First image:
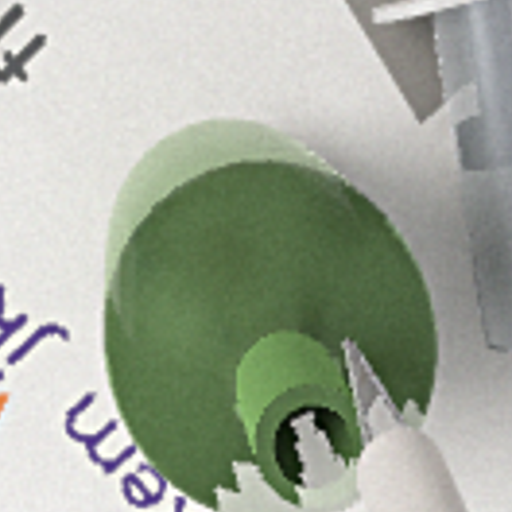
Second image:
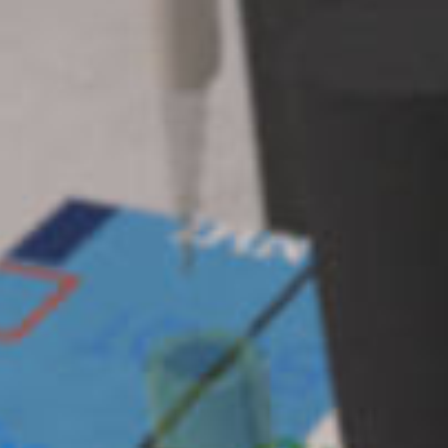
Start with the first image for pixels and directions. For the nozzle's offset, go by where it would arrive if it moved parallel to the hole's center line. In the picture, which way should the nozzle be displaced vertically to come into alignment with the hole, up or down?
Down
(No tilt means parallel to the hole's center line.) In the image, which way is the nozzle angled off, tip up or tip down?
Tip up
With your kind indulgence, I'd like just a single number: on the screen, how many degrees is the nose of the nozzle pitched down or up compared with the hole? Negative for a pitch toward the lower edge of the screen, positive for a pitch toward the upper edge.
+11°
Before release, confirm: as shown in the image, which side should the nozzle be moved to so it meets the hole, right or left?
Left
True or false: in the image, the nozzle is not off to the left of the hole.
True
